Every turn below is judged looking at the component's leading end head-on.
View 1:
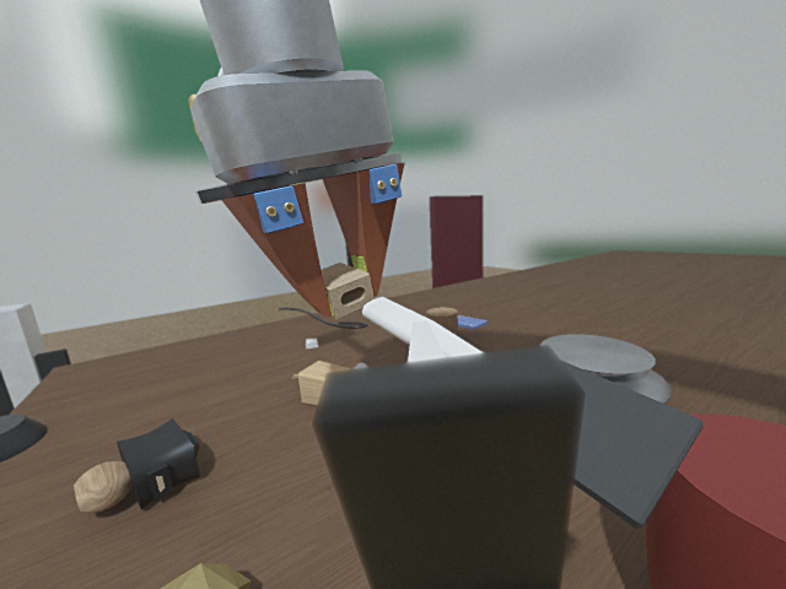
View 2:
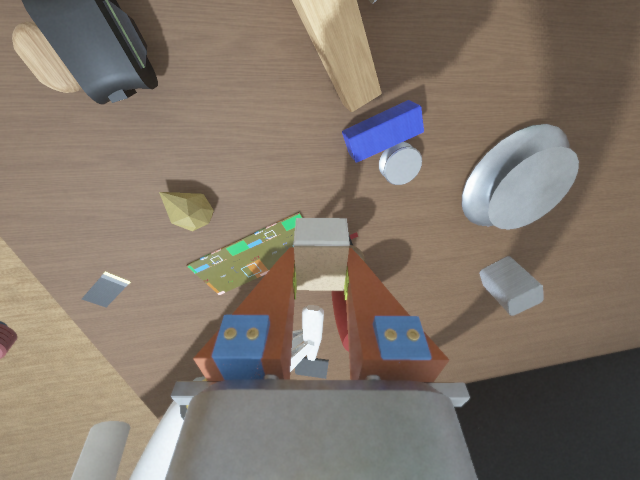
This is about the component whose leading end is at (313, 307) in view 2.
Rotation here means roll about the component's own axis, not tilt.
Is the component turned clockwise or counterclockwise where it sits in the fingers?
clockwise
